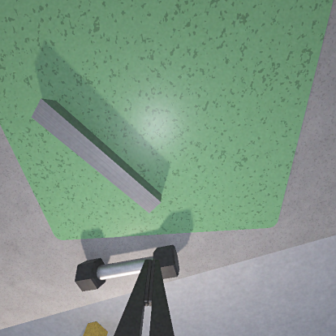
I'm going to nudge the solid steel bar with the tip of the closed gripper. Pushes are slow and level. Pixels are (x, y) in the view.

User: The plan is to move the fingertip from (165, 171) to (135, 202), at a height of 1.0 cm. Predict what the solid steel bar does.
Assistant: It slides, and turns clockwise by about 25° (seen from above).
